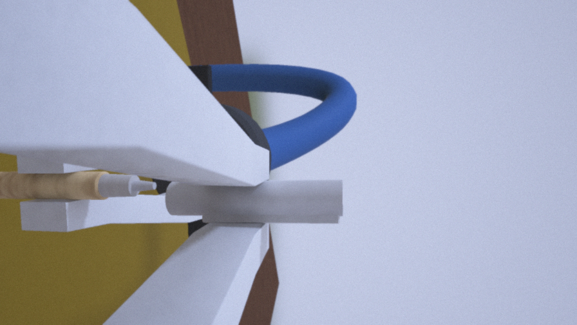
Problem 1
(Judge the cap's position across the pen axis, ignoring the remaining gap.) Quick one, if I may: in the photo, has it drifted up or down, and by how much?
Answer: Down, 4.2 mm
